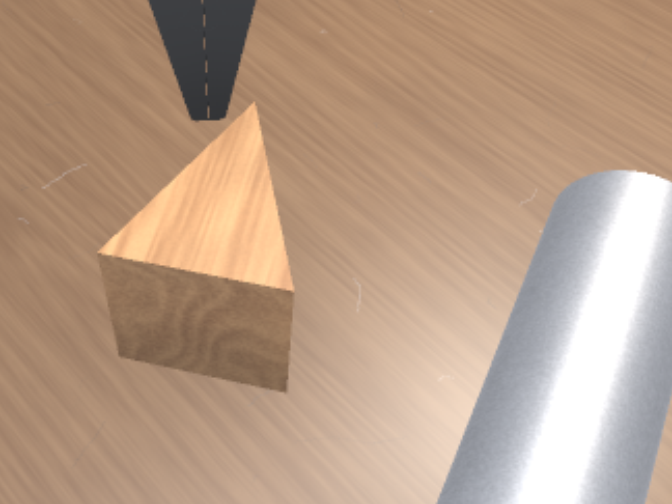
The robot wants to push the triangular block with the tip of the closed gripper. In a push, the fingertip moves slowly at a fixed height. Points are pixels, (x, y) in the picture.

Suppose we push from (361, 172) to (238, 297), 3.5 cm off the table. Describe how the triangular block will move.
It slides, and turns clockwise by about 30° (seen from above).
